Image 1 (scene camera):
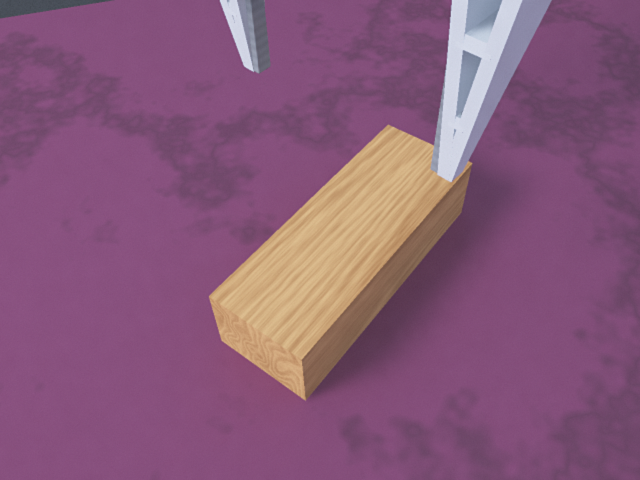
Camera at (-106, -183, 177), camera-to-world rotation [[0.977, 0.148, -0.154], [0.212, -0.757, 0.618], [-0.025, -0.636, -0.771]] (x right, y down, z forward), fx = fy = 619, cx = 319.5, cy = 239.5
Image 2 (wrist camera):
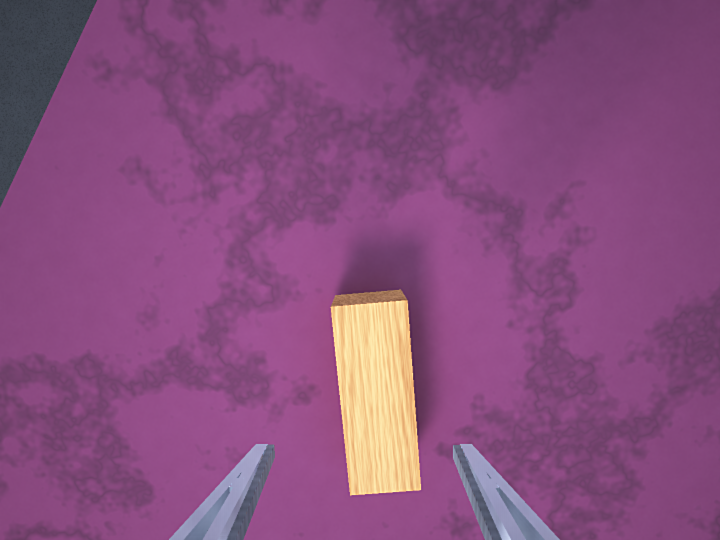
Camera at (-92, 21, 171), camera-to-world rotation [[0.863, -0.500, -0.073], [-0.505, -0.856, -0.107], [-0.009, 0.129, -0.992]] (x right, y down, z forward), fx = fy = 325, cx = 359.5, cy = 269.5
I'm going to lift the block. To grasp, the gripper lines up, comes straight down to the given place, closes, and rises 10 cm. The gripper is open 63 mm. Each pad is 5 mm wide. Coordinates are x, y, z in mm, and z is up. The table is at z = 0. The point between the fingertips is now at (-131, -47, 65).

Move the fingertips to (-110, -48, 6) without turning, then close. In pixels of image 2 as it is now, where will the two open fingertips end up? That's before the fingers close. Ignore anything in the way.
(339, 359) and (458, 359)

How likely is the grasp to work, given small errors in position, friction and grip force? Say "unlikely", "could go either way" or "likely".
could go either way
